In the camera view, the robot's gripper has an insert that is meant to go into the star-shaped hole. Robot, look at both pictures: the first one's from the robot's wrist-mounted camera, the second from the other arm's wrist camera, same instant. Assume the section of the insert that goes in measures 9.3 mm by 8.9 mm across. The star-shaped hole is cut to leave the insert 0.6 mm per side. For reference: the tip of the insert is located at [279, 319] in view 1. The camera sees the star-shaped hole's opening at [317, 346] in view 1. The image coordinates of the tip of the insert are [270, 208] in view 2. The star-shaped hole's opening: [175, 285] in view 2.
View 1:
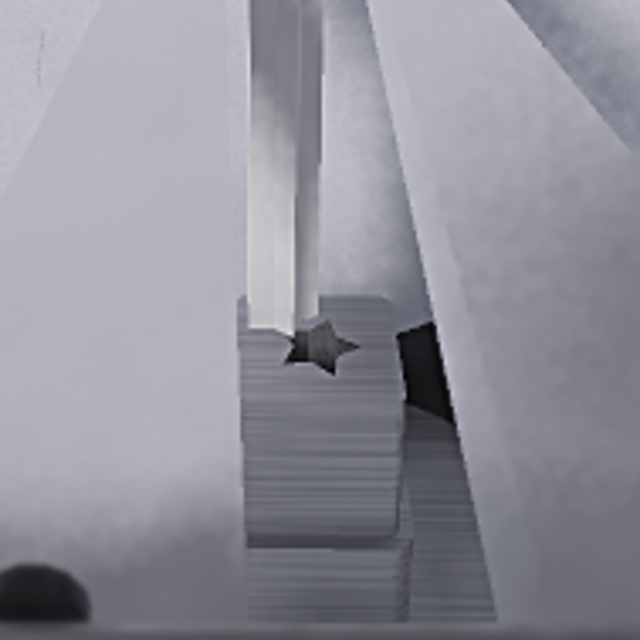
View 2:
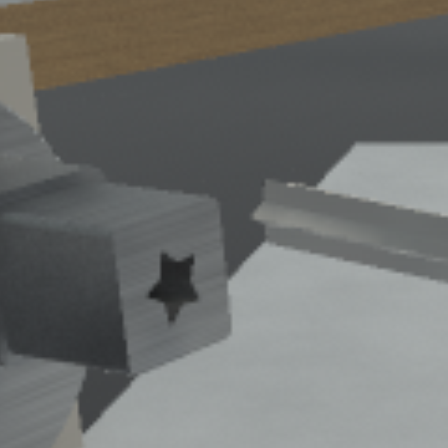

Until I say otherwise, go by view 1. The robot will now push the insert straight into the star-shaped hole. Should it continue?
No. Swing the insert's rear end 4 degrees nearer to the camera, pivoting on its tip. Shift the insert 0.52 cm to the right and 1.18 cm further from the camera. Then slide it straight in.
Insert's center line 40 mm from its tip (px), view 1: [282, 27]
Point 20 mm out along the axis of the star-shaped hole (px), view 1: [321, 221]
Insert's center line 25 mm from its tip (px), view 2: [420, 240]
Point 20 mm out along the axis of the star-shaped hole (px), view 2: [289, 303]
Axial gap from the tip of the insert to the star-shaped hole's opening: 1.34 cm
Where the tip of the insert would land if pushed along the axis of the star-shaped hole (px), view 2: [193, 197]
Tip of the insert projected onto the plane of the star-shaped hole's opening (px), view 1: [277, 405]
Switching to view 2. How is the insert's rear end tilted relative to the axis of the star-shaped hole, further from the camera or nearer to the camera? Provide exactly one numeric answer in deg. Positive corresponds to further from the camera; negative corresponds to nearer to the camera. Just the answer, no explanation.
1
